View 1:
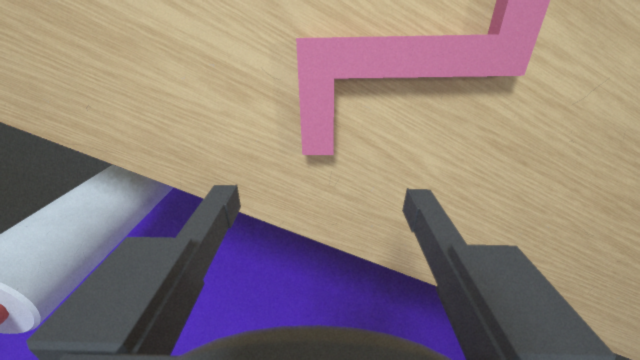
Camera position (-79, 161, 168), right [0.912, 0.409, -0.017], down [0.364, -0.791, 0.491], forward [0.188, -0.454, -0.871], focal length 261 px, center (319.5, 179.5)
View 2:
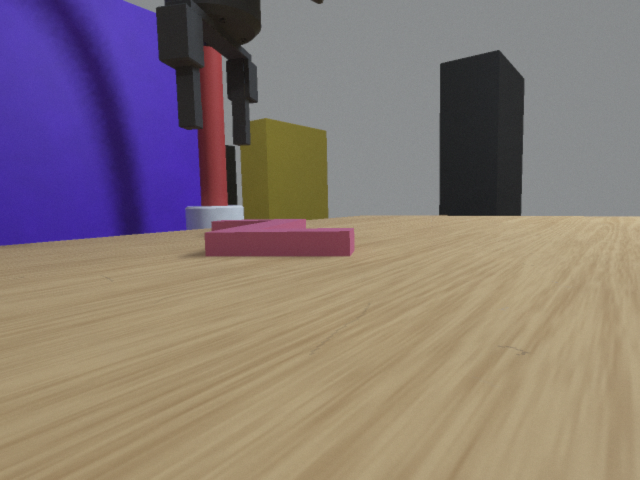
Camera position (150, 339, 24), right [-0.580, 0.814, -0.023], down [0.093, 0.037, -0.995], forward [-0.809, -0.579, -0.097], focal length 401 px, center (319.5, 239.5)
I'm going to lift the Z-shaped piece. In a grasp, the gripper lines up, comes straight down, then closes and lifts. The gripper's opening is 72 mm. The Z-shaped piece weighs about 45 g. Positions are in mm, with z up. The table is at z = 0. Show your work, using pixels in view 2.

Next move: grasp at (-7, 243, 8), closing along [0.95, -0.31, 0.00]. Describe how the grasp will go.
Open fingertips: (281, 242) and (401, 231)
Their height above the table: 8 mm
Way in: clear.
The fingers overlap it by 3 mm from their tips.
They meet a corner or a slope.
That's too steep for friction to hold.
Answer: It slips out as the fingers close.
